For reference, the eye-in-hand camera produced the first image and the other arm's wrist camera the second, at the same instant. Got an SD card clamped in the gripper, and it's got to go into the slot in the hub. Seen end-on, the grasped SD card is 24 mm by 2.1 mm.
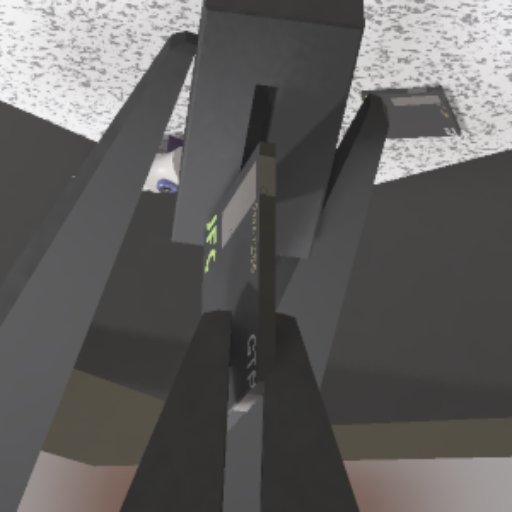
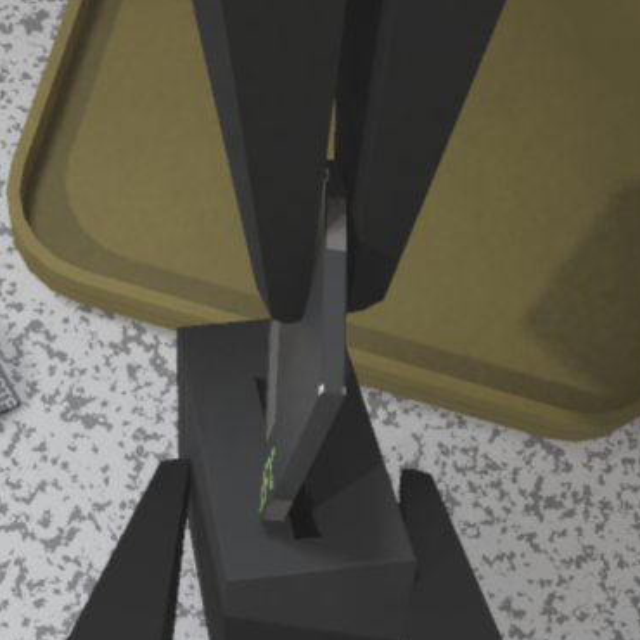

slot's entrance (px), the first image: (253, 161)
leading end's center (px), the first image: (238, 188)
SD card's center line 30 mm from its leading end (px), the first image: (234, 401)
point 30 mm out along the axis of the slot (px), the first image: (245, 317)
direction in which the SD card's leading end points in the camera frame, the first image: [0.06, -0.87, 0.48]
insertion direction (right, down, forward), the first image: [0.11, -0.65, 0.75]
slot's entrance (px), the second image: (286, 452)
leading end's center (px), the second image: (273, 423)
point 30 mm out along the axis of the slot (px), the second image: (300, 238)
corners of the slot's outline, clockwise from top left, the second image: (254, 376), (278, 374), (322, 536), (294, 539)
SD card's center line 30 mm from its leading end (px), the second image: (330, 282)
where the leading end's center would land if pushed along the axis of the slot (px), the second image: (271, 457)
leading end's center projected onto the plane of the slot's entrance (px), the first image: (239, 162)

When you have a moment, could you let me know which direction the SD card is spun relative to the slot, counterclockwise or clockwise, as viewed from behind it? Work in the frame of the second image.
Clockwise

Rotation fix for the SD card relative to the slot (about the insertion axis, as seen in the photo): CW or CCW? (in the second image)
CCW

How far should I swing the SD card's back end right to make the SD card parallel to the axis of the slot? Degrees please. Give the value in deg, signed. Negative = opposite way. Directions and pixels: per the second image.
-8

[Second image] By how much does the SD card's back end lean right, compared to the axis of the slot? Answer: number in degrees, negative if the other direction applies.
8

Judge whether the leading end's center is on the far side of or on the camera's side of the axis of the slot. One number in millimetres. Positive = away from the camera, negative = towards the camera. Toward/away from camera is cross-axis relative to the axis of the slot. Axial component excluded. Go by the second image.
-1.0

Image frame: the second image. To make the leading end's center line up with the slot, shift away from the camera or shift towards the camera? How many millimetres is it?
away, 1.0 mm

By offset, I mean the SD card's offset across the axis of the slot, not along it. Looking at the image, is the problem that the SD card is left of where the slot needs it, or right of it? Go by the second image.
It's left of it.

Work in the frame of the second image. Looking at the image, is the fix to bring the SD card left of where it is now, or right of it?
The fix is to bring it right.

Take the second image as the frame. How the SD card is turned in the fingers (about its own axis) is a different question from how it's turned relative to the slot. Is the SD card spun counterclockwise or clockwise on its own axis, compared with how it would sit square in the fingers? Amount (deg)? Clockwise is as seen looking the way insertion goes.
clockwise, 17 degrees

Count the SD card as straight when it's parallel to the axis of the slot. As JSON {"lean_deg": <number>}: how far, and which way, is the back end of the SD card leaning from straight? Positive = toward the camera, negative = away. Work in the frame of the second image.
{"lean_deg": 19}

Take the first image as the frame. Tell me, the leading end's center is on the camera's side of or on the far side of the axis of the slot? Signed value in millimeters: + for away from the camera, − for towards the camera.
0.4
